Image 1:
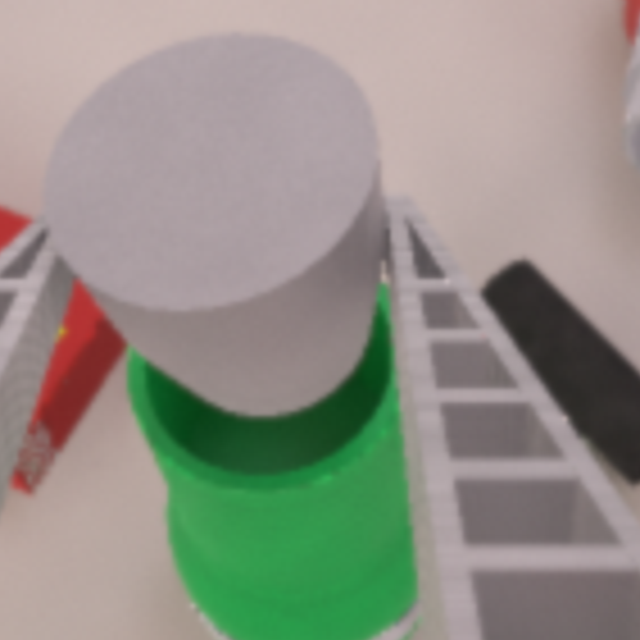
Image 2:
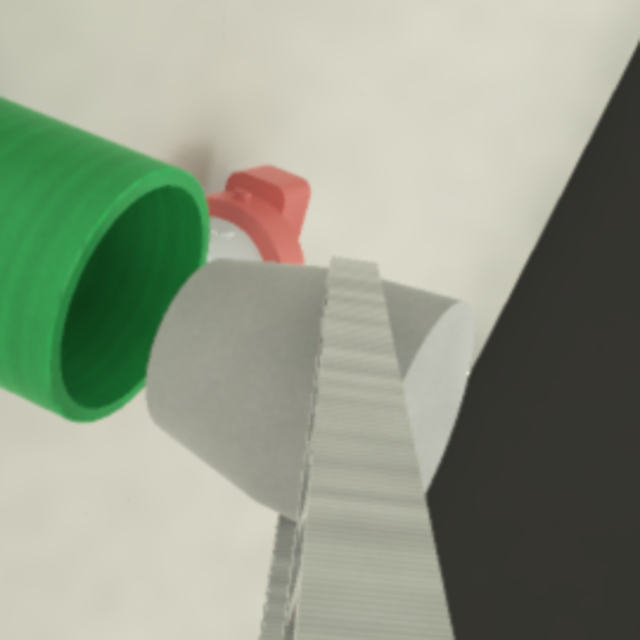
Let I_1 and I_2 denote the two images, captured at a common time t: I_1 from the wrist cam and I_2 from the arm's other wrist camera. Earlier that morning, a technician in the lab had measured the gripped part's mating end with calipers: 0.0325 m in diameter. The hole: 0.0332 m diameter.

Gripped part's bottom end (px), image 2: (200, 345)
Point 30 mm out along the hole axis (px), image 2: (328, 382)
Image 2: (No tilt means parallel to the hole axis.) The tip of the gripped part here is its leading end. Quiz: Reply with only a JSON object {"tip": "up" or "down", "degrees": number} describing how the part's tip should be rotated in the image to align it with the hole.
{"tip": "up", "degrees": 3}
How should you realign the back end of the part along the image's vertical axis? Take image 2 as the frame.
Tilt it down
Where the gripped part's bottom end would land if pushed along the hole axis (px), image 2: (130, 314)
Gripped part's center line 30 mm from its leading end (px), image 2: (399, 421)
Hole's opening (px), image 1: (268, 354)
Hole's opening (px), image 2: (137, 298)
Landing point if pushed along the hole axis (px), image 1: (280, 364)
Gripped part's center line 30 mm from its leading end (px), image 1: (215, 177)
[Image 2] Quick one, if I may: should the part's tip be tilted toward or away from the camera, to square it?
Toward
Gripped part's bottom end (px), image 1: (271, 321)
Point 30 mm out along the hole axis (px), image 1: (237, 224)
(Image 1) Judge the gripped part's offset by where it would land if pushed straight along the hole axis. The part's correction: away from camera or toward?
Away from the camera.
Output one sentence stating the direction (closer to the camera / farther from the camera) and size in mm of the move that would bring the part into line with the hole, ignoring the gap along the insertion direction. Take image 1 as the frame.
Move it 2.0 mm farther from the camera.
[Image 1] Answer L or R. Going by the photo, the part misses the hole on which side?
R
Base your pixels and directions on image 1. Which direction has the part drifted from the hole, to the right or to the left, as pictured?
It has drifted to the right.
